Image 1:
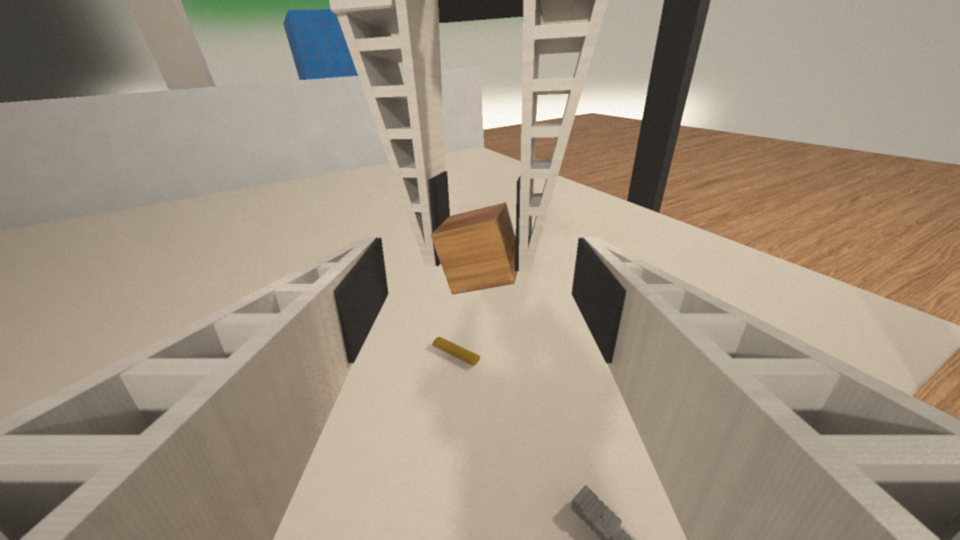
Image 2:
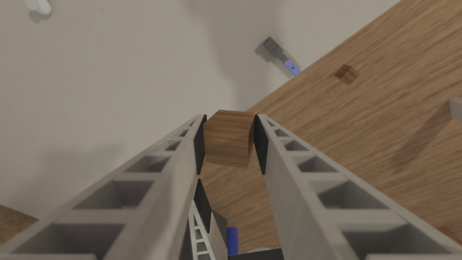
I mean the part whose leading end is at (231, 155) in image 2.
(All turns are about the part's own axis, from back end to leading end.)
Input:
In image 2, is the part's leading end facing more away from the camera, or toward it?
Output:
Away

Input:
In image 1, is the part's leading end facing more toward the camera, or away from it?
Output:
Toward

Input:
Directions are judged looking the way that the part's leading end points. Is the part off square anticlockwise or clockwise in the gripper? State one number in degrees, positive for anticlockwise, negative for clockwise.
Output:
-15
